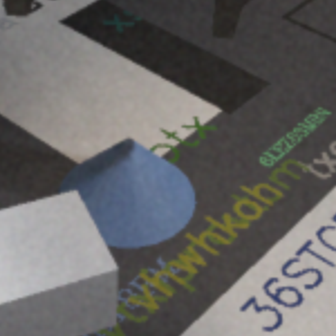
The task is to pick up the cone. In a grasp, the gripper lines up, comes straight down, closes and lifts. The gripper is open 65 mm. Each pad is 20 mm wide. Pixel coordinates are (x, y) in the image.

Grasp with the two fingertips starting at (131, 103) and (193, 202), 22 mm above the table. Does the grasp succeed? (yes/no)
no
